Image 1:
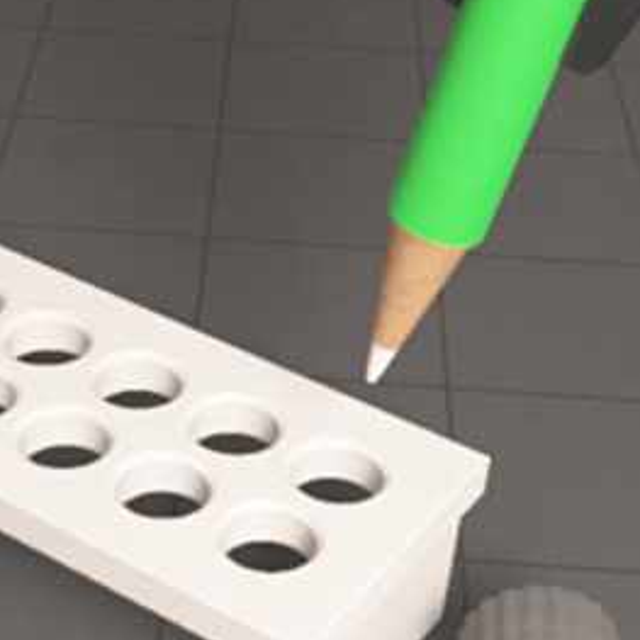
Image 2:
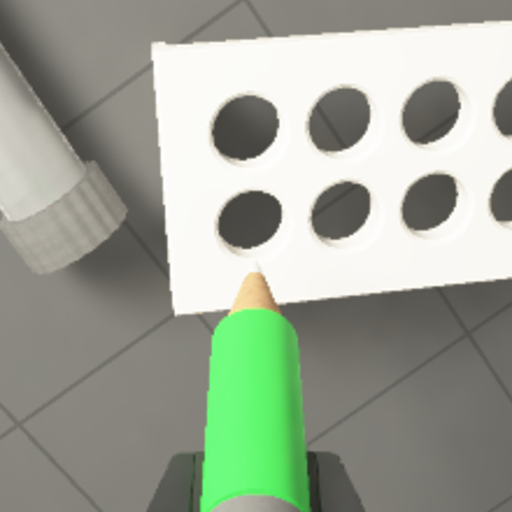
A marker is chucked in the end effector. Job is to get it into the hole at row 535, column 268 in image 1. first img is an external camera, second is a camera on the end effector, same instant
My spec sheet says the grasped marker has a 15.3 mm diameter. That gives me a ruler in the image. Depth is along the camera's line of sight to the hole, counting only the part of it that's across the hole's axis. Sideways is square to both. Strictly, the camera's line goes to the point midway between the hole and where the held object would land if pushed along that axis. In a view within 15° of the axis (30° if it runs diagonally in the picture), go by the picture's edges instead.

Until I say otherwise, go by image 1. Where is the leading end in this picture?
(370, 379)
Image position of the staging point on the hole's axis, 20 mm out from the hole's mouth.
(277, 438)
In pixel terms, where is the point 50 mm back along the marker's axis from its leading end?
(484, 98)
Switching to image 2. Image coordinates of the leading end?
(254, 263)
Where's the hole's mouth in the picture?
(249, 133)
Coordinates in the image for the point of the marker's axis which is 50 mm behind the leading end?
(255, 411)
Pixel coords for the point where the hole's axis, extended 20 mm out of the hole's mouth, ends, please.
(266, 156)
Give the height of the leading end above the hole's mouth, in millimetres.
19.9 mm
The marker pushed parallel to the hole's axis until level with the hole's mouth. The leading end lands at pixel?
(239, 232)
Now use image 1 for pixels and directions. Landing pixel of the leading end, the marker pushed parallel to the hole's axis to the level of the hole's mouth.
(358, 475)
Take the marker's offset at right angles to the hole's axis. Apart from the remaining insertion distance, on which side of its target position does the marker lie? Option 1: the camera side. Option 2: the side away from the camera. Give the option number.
2
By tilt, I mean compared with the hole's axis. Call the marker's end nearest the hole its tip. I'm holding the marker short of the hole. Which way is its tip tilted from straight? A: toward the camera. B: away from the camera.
A
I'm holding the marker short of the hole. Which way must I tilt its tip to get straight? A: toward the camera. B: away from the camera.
B
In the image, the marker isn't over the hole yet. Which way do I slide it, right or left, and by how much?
Left, 13.6 mm
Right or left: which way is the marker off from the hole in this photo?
It's off to the right.
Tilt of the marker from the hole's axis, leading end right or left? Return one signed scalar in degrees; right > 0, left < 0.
-12
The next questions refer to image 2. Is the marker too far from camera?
Yes
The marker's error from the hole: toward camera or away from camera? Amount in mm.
Away from camera, 18.4 mm.
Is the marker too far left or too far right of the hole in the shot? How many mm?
Left, 13.1 mm
